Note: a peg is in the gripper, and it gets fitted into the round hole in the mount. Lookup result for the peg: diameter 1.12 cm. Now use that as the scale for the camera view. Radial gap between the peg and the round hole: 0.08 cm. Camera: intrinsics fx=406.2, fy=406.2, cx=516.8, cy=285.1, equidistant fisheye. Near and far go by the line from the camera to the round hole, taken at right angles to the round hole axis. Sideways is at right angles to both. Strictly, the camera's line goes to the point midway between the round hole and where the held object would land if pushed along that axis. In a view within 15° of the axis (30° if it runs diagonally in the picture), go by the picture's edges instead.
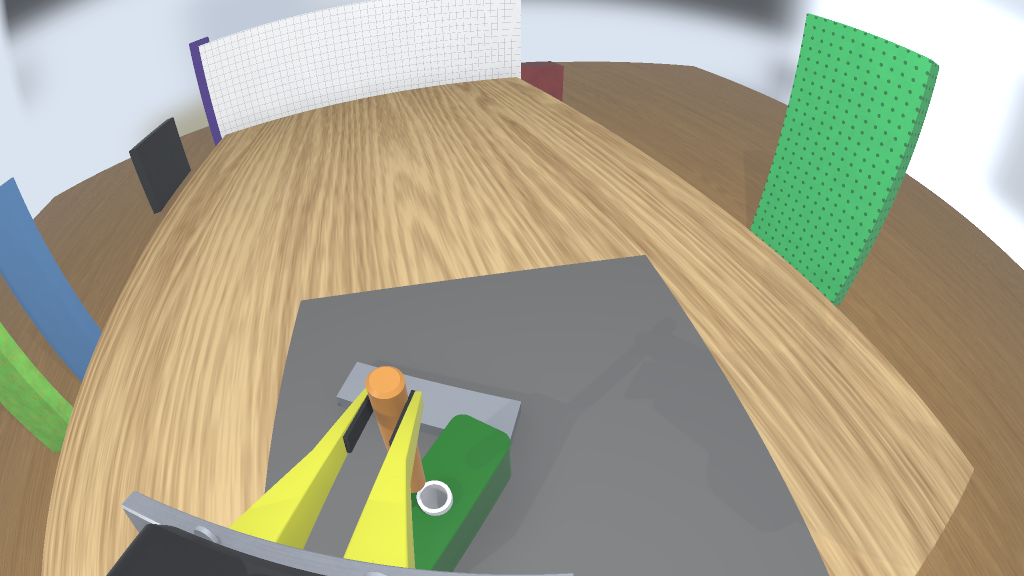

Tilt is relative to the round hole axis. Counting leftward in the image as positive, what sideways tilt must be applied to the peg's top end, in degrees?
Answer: 5°
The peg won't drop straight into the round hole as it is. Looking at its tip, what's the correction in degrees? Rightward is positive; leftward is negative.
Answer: +5°
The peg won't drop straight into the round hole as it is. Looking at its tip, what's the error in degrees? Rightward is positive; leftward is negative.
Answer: -5°
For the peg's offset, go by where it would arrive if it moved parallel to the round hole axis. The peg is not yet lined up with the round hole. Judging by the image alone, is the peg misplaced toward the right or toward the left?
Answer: Toward the left
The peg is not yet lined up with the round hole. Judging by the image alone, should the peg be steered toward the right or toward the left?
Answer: Toward the right
